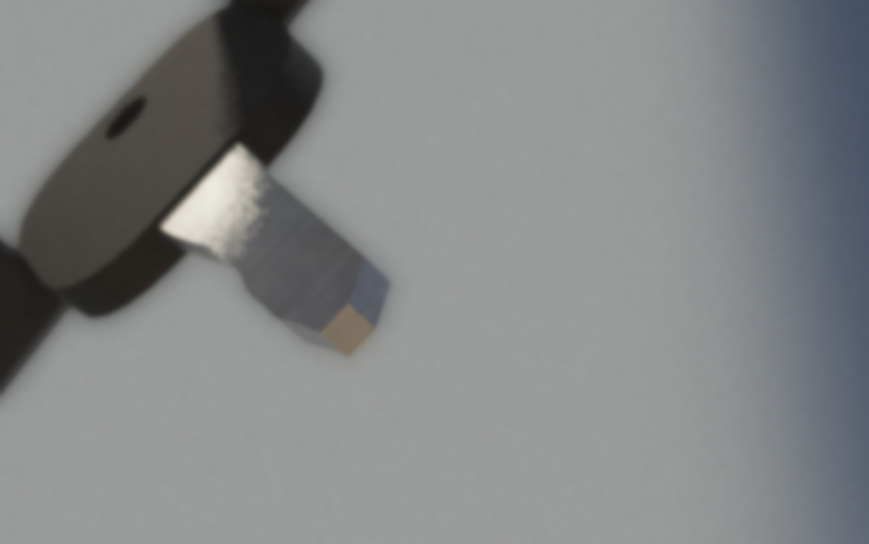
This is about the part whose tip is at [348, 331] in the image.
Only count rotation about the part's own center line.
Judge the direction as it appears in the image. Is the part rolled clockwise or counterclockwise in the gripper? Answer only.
Clockwise
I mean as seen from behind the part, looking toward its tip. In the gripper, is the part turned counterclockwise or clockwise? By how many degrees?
4° counterclockwise
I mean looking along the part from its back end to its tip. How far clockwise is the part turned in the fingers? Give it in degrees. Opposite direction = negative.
-4
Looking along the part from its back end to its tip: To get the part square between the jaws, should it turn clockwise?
Yes
